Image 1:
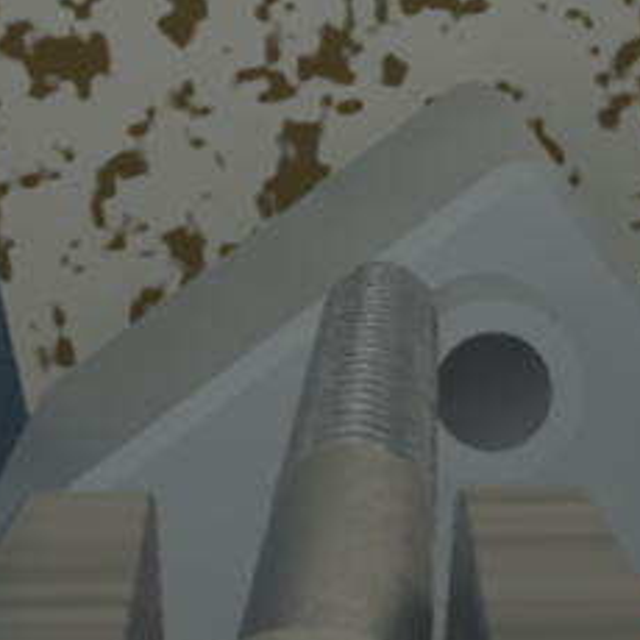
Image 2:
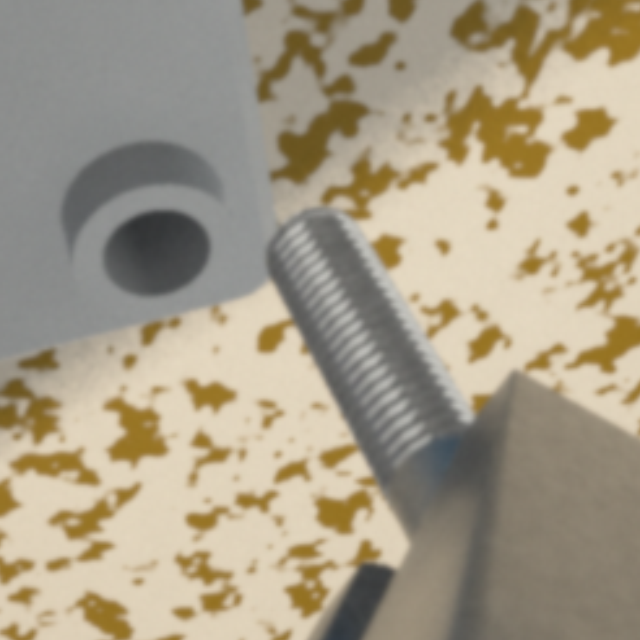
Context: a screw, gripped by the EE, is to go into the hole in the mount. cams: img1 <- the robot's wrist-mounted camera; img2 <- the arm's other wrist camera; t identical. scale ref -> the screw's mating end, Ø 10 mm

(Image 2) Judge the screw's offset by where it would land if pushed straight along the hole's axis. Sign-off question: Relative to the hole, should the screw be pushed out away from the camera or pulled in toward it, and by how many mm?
Out away from the camera, 1.1 mm
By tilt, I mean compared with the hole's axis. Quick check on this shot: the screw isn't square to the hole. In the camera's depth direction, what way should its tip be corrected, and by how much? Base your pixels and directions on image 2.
Toward the camera, 4°
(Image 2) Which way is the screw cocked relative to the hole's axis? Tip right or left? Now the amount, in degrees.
Left, 4°
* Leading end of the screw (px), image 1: (380, 317)
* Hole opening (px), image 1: (493, 392)
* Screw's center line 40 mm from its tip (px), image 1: (345, 573)
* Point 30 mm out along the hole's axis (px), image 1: (552, 574)
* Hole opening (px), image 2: (156, 254)
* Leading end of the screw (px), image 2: (312, 248)
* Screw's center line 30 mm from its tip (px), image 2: (423, 444)
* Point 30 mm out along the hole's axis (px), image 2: (221, 466)
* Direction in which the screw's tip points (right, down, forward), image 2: [-0.30, -0.66, 0.69]
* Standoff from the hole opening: 8.1 mm
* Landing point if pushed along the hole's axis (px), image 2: (291, 197)
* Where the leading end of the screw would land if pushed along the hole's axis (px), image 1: (376, 284)
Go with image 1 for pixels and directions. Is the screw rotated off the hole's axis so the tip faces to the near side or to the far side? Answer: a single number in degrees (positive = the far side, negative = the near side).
2
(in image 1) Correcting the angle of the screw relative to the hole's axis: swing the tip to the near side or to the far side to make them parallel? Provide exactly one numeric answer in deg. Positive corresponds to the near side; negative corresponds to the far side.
2
